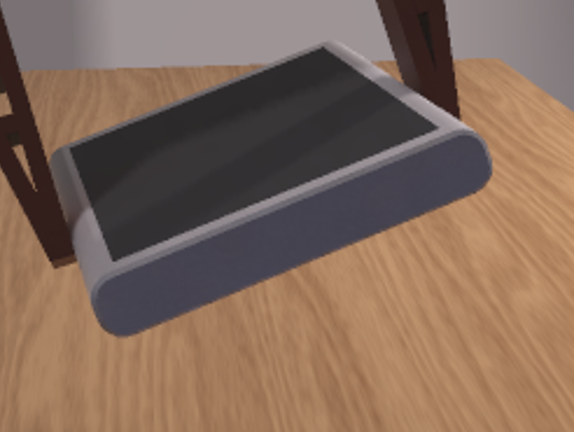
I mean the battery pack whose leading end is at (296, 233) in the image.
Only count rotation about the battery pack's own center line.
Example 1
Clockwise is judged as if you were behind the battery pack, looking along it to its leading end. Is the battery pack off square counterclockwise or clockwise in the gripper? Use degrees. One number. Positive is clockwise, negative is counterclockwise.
5.4

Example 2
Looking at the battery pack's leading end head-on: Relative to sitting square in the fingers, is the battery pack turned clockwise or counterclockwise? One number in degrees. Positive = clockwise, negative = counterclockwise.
-5.4
